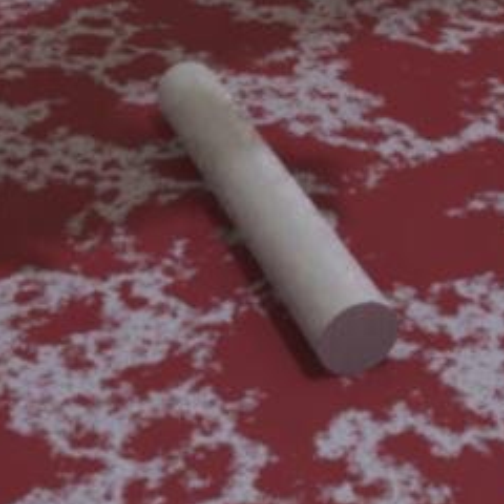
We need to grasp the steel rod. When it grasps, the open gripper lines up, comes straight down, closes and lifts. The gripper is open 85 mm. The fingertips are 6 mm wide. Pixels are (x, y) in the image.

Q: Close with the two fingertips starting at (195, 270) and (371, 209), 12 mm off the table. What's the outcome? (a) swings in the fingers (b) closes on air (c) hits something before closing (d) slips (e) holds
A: a
